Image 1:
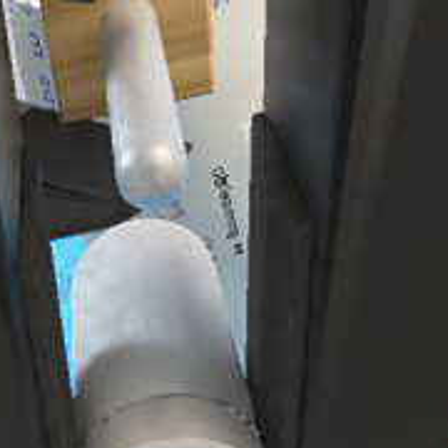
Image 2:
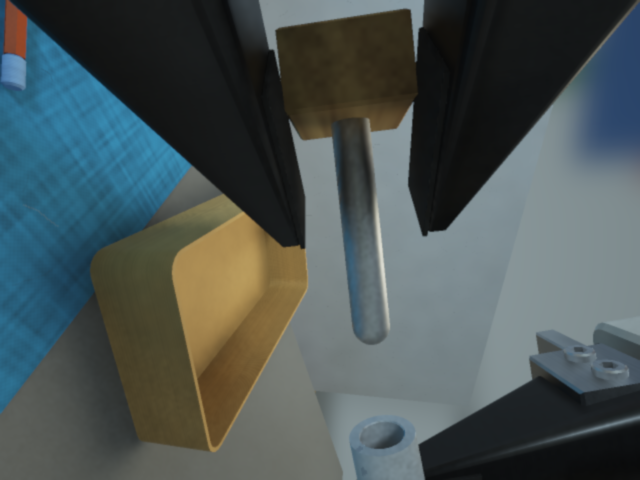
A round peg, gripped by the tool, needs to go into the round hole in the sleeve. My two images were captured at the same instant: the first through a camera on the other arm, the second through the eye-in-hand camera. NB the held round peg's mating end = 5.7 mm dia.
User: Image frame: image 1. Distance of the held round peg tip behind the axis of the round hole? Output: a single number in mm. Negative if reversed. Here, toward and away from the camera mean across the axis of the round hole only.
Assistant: -1.2

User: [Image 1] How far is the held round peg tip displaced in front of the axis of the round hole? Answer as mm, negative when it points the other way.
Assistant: 1.2

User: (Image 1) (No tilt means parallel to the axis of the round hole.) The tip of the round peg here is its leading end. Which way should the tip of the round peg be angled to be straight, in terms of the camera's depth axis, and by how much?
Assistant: Toward the camera, 5°
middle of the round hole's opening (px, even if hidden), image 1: (143, 290)
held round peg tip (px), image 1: (154, 189)
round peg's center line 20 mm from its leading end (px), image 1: (137, 80)
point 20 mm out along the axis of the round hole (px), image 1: (127, 175)
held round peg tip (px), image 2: (372, 343)
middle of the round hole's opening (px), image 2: (381, 433)
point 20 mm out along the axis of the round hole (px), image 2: (355, 303)
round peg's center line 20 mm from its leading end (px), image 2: (359, 211)
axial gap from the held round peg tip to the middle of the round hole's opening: 13.0 mm
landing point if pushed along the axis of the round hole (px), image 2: (388, 425)
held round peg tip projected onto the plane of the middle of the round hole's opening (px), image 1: (169, 267)

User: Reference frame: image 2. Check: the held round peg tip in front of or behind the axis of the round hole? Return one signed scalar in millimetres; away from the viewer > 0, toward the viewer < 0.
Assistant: 1.9

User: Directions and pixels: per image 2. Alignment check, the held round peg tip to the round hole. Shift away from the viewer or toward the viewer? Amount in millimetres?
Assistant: 1.9 mm toward
